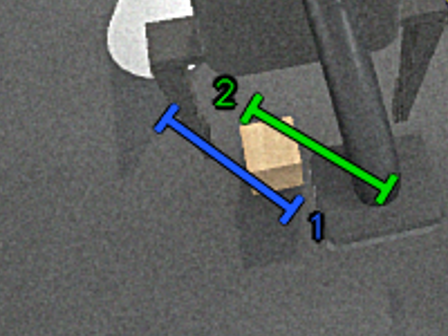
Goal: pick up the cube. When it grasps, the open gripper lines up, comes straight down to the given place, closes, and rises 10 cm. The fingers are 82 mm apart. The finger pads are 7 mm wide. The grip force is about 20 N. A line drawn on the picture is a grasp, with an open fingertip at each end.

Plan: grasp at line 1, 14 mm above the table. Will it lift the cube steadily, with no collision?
No.
